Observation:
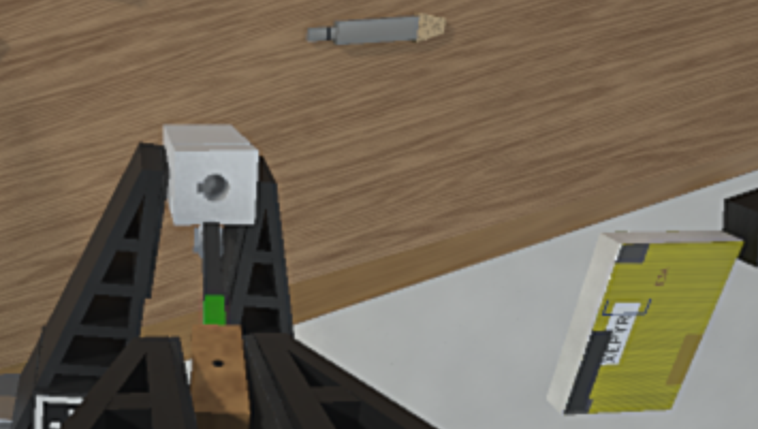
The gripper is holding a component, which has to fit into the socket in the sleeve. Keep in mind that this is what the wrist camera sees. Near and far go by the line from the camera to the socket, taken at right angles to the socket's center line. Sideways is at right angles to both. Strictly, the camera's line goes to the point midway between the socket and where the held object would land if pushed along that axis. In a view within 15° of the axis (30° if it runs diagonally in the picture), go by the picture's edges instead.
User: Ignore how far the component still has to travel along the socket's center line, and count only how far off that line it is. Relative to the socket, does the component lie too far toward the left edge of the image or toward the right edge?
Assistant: It lies too far toward the left edge.
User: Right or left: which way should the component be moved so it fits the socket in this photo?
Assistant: right
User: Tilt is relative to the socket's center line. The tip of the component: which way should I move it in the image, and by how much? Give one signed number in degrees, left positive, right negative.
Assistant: 9°
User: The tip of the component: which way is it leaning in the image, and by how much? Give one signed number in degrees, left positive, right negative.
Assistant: -9°
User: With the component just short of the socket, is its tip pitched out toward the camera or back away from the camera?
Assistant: Out toward the camera
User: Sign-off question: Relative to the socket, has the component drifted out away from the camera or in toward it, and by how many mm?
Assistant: Out away from the camera, 6.0 mm
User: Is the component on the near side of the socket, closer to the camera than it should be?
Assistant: No
